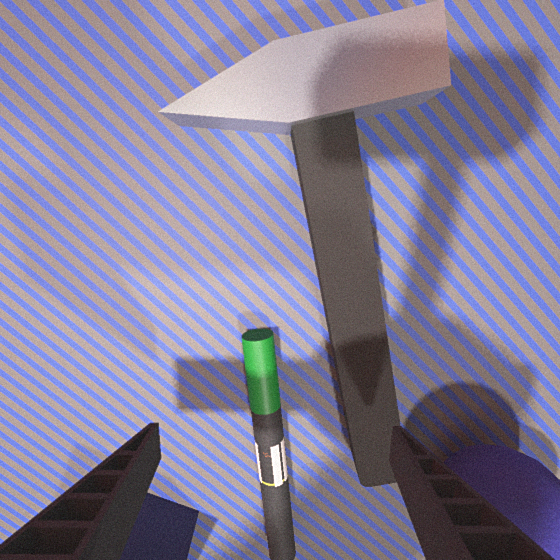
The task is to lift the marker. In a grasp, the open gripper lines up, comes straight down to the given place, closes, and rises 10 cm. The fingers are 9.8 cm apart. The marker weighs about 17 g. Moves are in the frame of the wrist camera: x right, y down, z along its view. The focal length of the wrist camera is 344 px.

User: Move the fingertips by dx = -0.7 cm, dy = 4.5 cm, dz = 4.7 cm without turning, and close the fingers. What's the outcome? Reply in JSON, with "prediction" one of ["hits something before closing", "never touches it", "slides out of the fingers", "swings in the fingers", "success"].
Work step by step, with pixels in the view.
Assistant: Open fingertips: [177, 480] and [352, 483]
Their height above the table: 0.8 cm
Way in: clear.
The fingers overlap it by 0.8 cm from their tips.
Width at the pads: 1.6 cm
Once gripped, the pads press on it head-on.
Weight: about 17 g
Center of mass: [271, 452], 2.0 cm horizontally from the middle of where it's gripped
The pads can hold that.
Answer: {"prediction": "success"}
